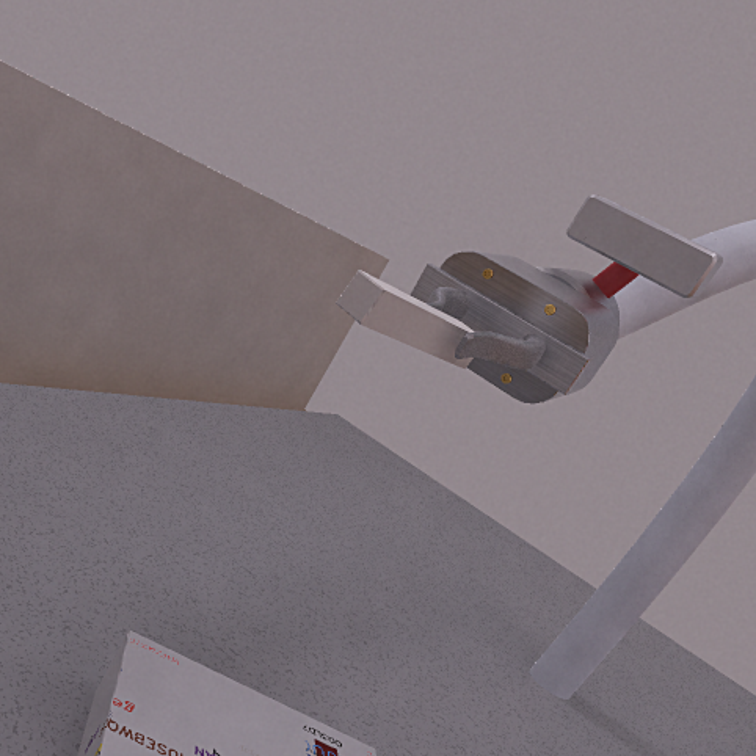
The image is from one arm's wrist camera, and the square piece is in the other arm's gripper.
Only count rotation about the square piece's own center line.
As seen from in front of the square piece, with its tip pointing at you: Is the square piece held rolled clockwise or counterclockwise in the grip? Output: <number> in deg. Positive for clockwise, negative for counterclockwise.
4
